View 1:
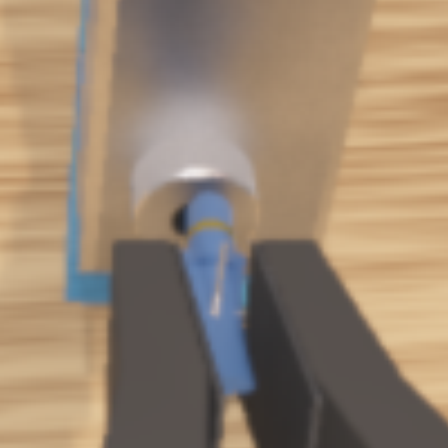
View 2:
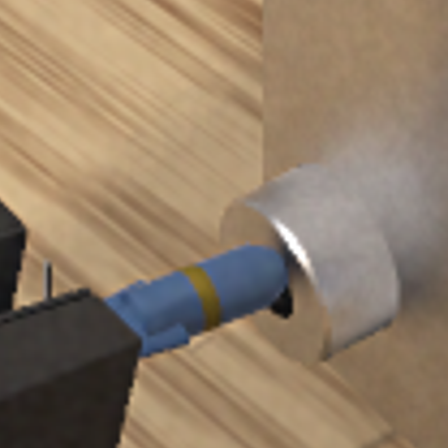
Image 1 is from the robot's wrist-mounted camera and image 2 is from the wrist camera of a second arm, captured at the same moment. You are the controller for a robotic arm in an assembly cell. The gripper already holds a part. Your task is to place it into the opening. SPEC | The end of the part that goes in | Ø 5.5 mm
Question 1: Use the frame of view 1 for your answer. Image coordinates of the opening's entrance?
(196, 220)

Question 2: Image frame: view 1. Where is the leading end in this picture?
(209, 203)

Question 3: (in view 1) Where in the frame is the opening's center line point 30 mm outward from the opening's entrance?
(218, 400)

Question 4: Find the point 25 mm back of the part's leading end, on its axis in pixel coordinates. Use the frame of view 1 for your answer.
(214, 337)

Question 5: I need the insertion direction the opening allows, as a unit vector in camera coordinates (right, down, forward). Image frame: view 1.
[0.05, -0.66, 0.75]

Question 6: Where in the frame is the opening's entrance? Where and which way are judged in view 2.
(270, 284)

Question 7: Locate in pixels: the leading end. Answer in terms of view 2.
(276, 268)

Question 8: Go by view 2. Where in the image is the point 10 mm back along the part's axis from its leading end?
(172, 309)

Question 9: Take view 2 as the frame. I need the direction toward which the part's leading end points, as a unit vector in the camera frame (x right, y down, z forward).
[0.87, -0.28, 0.40]

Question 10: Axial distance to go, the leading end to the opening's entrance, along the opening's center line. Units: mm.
0 mm

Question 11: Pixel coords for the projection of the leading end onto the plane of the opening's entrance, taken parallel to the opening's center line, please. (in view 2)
(279, 266)

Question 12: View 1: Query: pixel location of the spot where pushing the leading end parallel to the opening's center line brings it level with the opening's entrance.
(208, 201)

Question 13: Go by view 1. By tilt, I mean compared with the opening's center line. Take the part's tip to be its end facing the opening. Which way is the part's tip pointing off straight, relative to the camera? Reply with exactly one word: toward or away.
away

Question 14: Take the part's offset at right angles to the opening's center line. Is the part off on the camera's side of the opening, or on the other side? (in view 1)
the camera's side

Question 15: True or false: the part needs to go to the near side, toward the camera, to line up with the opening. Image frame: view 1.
False

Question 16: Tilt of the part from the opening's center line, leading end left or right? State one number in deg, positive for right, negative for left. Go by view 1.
3.0

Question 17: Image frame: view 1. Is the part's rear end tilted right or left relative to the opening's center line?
left

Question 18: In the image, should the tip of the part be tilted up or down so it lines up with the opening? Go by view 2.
up

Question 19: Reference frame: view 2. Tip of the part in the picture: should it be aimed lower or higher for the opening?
higher
